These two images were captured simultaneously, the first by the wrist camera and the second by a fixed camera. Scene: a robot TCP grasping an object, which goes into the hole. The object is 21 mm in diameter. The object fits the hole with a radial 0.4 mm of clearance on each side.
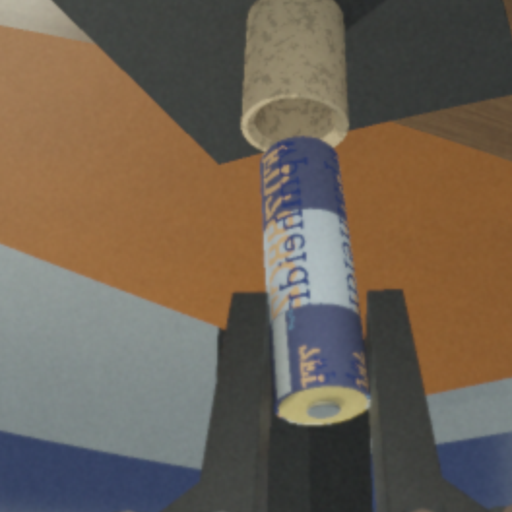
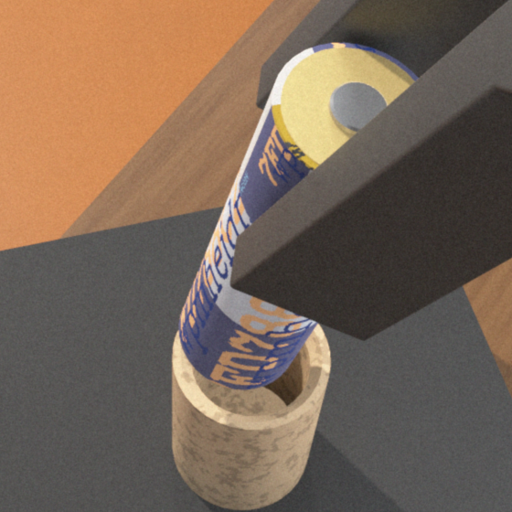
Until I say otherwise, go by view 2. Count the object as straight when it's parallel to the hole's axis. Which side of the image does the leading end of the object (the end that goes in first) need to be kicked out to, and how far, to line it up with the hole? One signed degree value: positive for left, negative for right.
-10°
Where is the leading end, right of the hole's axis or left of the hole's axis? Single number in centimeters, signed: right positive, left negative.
-0.29
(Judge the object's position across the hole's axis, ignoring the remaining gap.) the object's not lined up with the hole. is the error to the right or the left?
to the left
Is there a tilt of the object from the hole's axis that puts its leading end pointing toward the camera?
no
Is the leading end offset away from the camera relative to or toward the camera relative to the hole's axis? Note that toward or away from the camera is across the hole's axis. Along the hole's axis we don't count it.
toward
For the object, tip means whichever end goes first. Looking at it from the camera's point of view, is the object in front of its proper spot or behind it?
front
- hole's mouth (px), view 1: (295,127)
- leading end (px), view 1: (299,163)
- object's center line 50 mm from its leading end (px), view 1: (315,325)
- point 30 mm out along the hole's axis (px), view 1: (295,224)
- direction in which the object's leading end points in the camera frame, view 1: [-0.09, -0.86, 0.50]
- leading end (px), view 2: (237,333)
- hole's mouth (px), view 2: (251,356)
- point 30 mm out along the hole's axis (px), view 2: (262,270)
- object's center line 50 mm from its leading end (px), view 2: (313,192)
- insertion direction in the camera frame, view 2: [-0.01, 0.54, 0.84]
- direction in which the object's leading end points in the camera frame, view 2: [-0.16, 0.45, 0.88]
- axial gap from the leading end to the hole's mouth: 0.98 cm
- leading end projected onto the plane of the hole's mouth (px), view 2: (235,359)
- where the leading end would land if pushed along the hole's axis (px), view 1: (299,133)
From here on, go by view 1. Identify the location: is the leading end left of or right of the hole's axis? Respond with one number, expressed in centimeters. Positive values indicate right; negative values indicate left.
0.11
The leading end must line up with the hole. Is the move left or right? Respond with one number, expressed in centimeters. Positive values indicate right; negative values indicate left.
-0.11
